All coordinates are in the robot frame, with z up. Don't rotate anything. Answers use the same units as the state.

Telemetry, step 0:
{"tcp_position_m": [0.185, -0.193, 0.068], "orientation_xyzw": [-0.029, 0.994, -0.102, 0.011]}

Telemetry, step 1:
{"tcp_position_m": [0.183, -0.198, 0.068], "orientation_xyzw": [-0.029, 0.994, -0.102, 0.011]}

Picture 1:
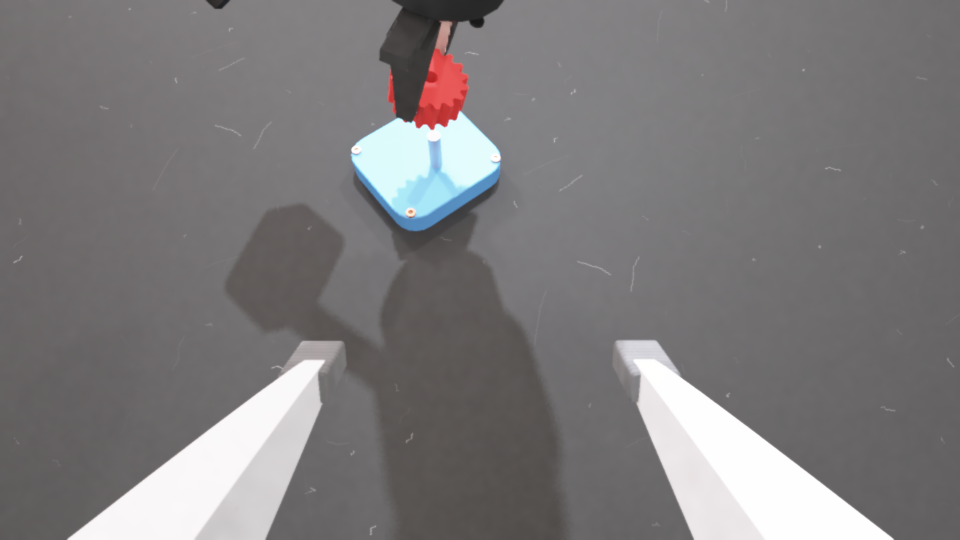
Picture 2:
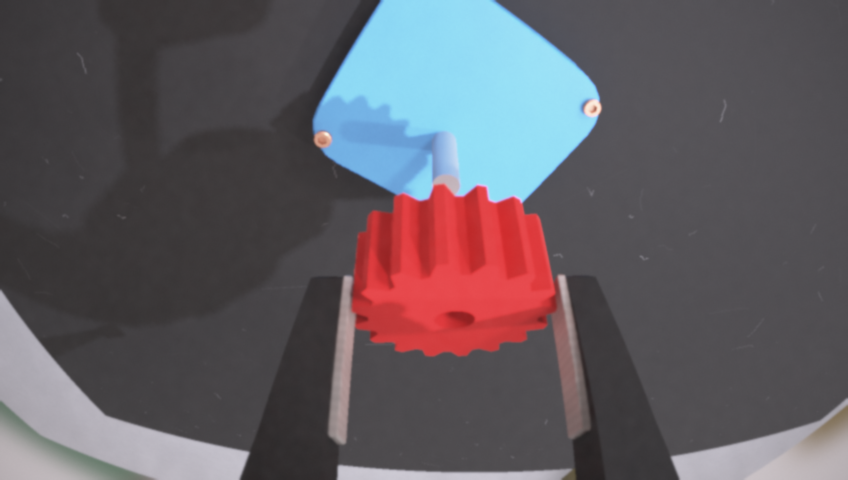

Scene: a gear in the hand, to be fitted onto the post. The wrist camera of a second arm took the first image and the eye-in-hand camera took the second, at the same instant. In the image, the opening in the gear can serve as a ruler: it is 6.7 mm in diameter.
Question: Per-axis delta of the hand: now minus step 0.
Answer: [-0.002, -0.005, 0.000]
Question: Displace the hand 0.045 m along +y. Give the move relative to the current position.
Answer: [0.000, 0.045, 0.000]
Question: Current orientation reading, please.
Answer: [-0.029, 0.994, -0.102, 0.011]
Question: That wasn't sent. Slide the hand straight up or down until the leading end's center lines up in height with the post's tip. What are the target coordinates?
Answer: [0.183, -0.198, 0.045]
